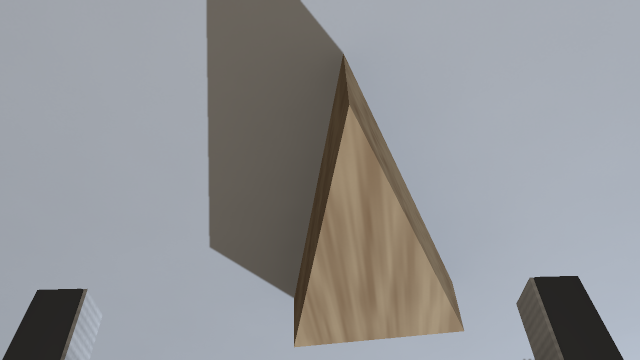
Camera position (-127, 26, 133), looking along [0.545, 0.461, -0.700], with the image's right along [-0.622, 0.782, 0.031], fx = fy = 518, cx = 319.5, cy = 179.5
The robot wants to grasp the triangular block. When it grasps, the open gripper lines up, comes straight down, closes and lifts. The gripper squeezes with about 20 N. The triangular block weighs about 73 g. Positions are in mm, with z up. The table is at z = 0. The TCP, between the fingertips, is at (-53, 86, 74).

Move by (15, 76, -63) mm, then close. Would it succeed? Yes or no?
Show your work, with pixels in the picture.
Open fingertips: (324, 234) and (559, 228)
Their height above the table: 11 mm
Way in: a finger hits the triangular block at (323, 271).
Answer: No

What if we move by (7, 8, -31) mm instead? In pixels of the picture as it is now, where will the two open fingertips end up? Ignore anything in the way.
(147, 218) and (483, 211)
